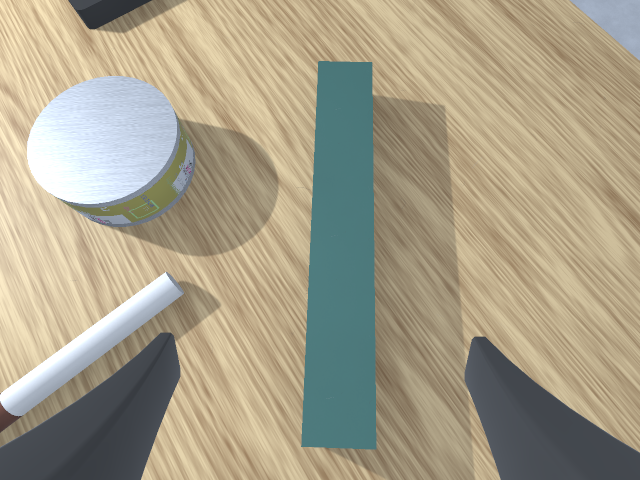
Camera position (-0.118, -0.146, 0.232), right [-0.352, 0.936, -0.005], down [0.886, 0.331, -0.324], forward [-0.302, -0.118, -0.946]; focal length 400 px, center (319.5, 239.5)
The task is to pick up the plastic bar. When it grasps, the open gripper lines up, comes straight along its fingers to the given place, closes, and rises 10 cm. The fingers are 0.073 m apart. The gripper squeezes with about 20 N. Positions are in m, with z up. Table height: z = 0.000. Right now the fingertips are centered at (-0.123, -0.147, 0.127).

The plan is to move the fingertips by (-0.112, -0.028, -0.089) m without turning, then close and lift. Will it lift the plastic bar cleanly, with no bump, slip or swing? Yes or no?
No

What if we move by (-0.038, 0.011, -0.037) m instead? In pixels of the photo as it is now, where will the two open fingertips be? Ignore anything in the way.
(288, 268) and (489, 270)

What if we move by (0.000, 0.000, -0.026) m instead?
(206, 358) and (438, 361)
